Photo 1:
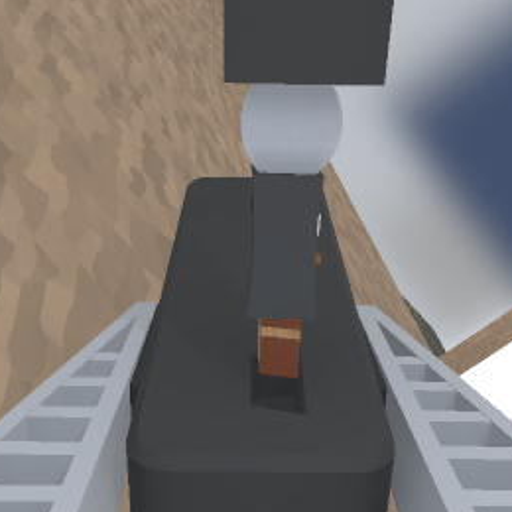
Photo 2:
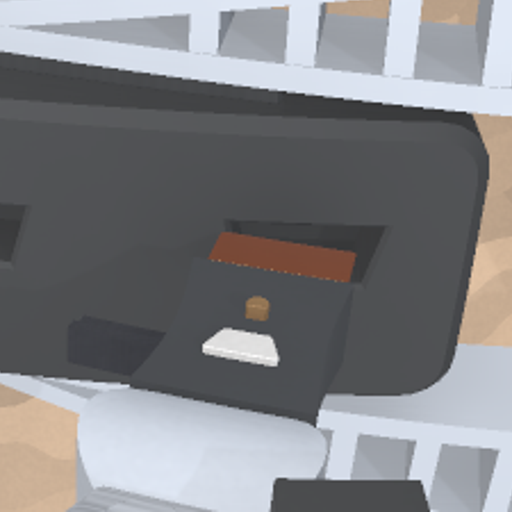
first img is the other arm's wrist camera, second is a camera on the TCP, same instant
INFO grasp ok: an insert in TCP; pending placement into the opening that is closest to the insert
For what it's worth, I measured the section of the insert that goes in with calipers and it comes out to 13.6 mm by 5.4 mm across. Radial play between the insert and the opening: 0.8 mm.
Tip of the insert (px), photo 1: [276, 360]
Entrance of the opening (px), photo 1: [275, 377]
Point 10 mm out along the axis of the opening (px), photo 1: [277, 317]
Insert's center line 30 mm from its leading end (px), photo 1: [285, 155]
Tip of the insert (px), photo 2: [286, 263]
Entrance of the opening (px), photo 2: [305, 256]
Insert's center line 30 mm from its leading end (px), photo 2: [212, 455]
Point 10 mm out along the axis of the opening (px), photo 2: [309, 314]
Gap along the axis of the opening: 2 mm
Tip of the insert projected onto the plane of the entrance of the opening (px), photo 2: [286, 254]
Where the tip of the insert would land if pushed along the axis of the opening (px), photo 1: [276, 370]
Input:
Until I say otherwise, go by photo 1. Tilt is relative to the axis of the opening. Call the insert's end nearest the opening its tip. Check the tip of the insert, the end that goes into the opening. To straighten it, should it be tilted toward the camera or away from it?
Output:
Away from it
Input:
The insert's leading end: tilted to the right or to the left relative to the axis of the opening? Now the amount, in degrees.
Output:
0°
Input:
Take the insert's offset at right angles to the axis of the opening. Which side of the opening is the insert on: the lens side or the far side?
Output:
the far side
